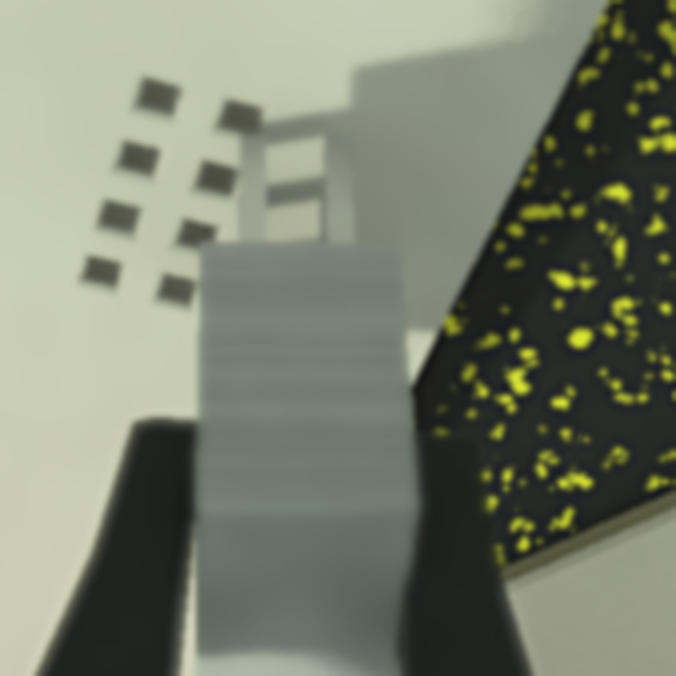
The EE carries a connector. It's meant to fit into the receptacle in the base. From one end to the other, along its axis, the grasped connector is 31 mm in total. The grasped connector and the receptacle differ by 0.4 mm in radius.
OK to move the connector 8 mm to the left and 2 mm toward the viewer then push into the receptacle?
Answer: No. Swing the connector's rear end 3.0° to the left, pivoting on its tip. Turn it 14.9° clockwise, as seen from its rear end. Then make that move, and push it straight in.
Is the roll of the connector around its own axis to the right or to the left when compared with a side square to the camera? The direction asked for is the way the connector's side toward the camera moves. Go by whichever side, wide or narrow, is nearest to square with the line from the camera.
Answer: right
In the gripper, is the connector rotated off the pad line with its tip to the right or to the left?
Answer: left
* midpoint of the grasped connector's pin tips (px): (289, 235)
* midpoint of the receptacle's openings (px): (169, 201)
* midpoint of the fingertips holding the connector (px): (302, 459)
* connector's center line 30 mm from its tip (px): (299, 621)
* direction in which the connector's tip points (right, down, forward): [-0.02, -0.77, 0.64]
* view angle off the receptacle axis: 42.2°
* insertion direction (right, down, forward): [0.04, -0.76, 0.65]
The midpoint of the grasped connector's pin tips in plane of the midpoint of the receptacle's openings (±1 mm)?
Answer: yes
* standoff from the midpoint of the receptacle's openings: 0 mm
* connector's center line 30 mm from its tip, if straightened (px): (270, 615)
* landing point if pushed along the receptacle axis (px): (290, 231)
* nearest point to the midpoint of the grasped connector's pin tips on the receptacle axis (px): (168, 205)
